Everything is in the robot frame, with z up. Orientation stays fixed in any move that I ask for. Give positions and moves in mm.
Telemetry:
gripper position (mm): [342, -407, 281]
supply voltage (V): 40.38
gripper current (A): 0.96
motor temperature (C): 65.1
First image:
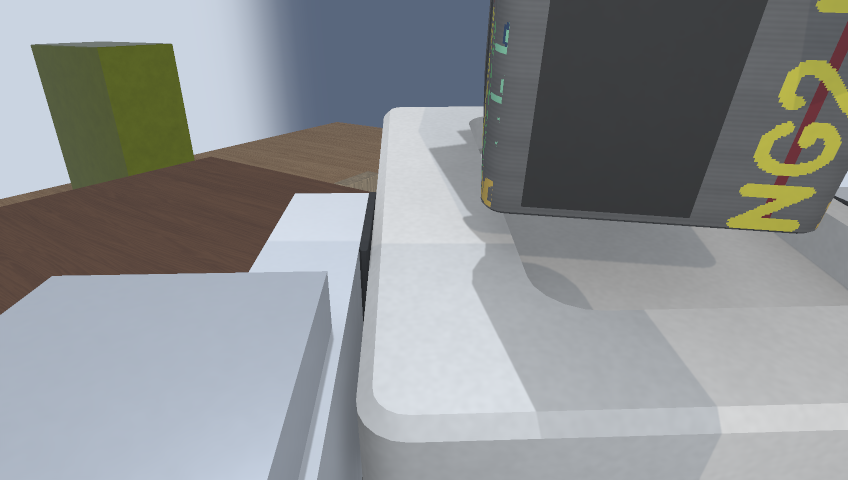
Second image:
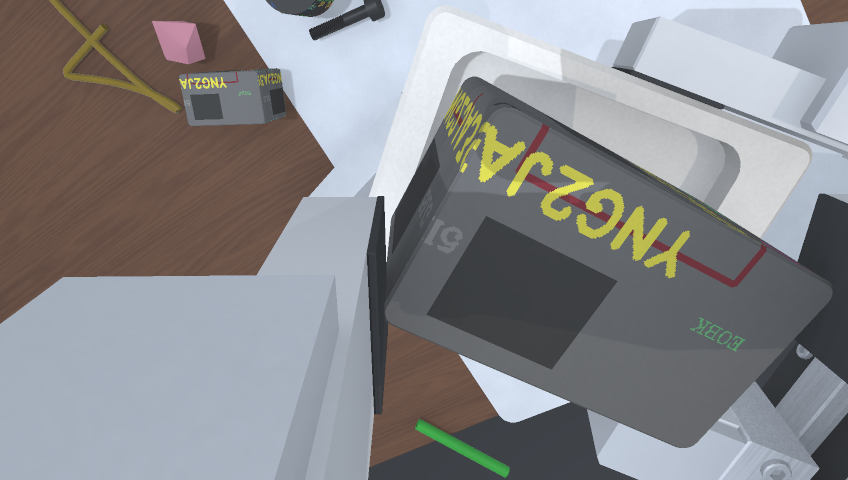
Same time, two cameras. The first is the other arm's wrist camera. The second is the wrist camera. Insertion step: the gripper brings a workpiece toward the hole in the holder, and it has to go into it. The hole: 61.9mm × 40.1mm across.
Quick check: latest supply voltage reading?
40.38 V
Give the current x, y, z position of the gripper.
[342, -407, 281]
